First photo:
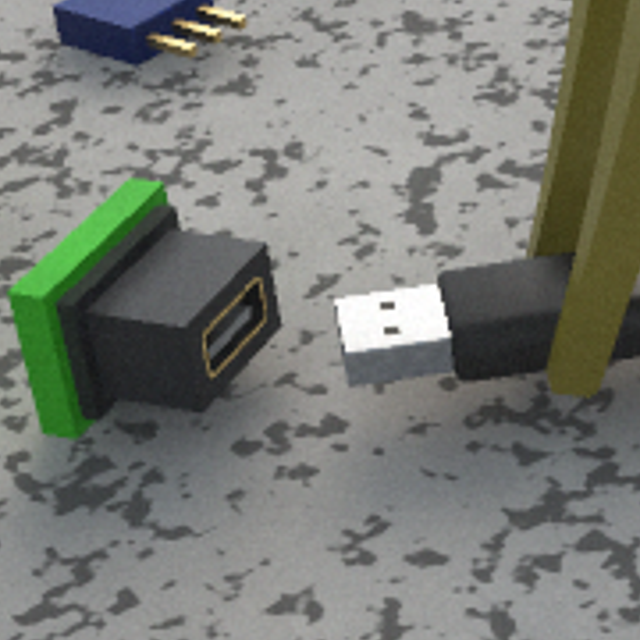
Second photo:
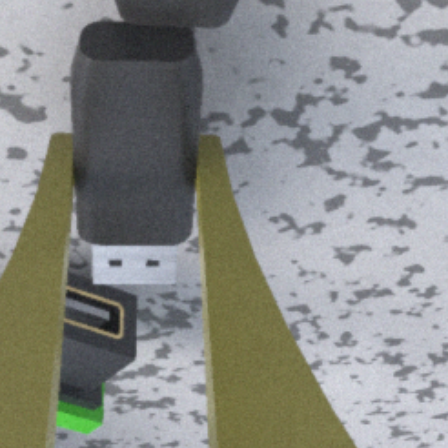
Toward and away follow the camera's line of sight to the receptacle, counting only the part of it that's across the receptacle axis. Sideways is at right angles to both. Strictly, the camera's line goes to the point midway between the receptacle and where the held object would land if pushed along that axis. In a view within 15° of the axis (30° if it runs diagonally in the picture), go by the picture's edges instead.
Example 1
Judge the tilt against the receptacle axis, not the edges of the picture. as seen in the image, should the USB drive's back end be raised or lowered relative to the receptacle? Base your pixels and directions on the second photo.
it should be lowered.
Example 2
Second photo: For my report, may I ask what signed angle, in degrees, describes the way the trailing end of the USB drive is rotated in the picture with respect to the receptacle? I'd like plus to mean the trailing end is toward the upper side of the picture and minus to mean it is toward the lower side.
+25°
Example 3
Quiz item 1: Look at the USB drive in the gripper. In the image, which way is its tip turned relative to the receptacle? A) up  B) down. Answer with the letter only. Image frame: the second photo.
B
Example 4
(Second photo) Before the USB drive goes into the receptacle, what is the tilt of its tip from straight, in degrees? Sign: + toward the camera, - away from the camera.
-22°
